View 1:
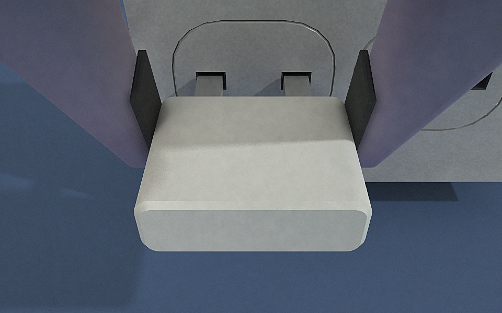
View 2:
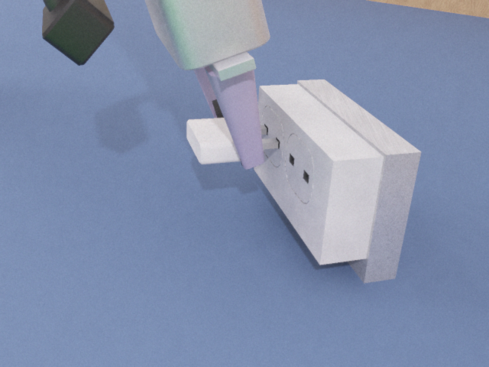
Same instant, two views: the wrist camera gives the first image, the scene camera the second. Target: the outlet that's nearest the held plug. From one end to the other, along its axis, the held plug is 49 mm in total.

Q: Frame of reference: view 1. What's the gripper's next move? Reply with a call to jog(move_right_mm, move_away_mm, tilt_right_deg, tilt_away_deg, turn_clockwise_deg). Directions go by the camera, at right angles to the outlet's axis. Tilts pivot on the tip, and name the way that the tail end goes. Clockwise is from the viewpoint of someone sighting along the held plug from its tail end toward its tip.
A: jog(0.2, 0.0, 0, 0, 0)
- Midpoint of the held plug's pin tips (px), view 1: (253, 81)
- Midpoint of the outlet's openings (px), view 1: (253, 81)
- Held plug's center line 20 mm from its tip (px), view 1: (253, 129)
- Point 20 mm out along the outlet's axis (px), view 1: (253, 128)
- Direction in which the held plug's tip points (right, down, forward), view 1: [0.00, -0.66, 0.75]
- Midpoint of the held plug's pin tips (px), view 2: (271, 136)
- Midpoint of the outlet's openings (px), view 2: (271, 136)
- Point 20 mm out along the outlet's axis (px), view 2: (240, 138)
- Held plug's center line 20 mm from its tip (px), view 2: (240, 138)
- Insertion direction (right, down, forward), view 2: [0.96, -0.09, 0.27]
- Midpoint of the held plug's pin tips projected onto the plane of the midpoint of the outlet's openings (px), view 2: (271, 136)
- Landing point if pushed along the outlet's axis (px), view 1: (253, 81)
